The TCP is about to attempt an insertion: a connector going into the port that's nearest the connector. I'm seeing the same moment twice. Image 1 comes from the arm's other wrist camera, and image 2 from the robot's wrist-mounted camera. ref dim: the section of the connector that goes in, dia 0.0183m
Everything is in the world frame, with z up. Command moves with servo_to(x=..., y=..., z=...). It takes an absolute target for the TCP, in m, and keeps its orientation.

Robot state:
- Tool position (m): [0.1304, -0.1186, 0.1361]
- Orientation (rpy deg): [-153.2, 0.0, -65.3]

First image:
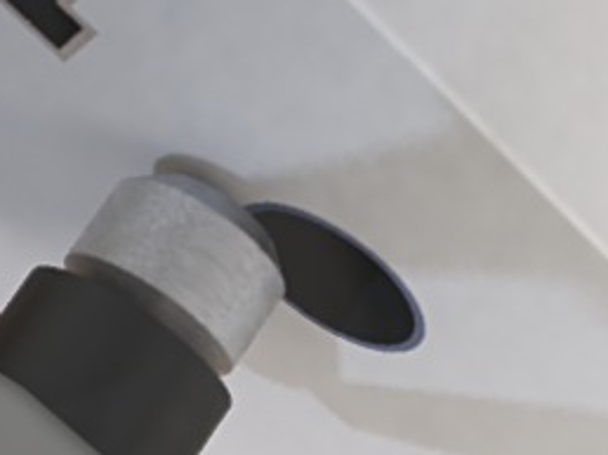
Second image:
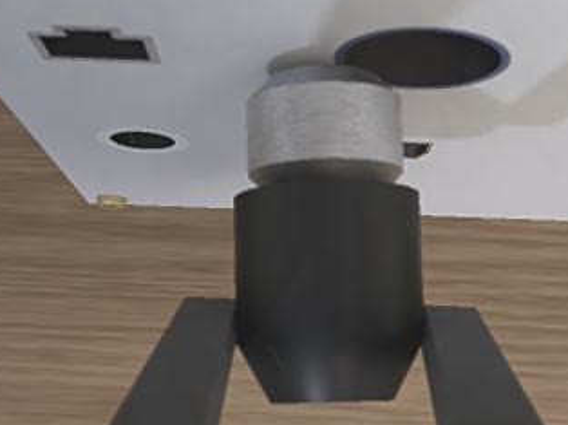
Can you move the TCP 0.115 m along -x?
servo_to(x=0.0154, y=-0.1186, z=0.1361)
